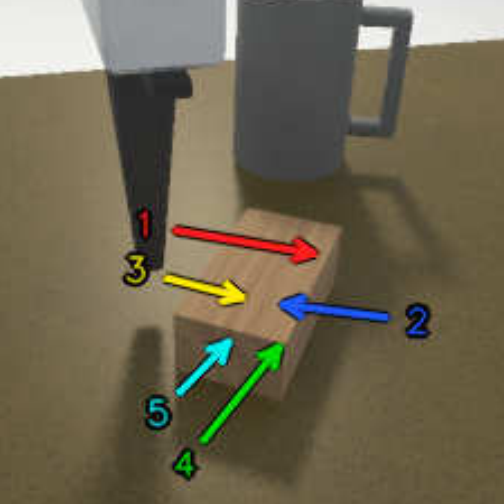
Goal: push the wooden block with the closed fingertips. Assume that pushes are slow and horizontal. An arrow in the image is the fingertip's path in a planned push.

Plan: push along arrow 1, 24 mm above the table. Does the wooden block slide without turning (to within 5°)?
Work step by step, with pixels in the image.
The push goes from (176, 230) to (313, 253).
In the image, it goes mostly right.
The center of mass is at (263, 294). Projected to the push's height, it's at (264, 275).
The push's line passes above the center of mass.
Pushing right, above the center of mass, turns it clockwise.
Answer: No
